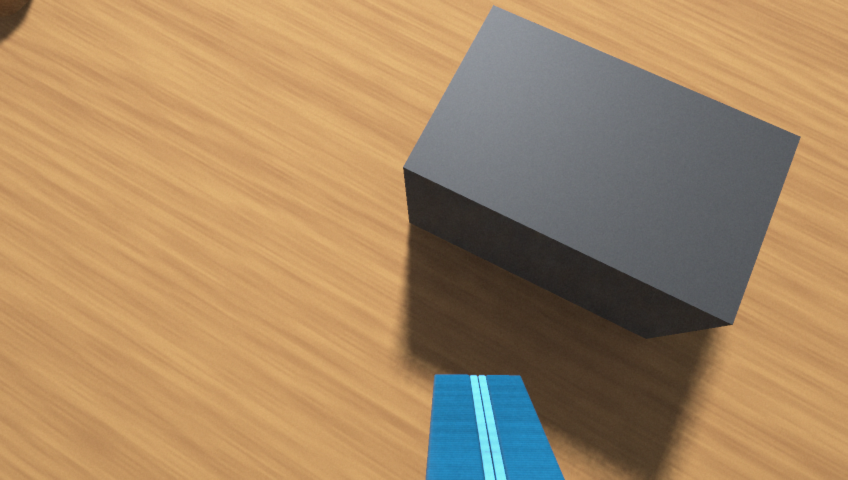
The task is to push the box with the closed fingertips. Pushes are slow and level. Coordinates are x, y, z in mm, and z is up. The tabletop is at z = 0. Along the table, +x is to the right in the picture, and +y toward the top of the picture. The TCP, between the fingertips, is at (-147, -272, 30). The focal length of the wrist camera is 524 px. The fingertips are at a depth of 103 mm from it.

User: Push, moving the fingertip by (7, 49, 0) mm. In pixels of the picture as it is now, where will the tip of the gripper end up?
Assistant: (503, 181)

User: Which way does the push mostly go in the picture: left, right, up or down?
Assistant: up

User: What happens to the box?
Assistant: It slides, and turns clockwise by about 25° (seen from above).

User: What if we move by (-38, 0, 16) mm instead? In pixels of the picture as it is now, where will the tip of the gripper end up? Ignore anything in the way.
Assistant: (257, 419)

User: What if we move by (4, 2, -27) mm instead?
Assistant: (482, 398)
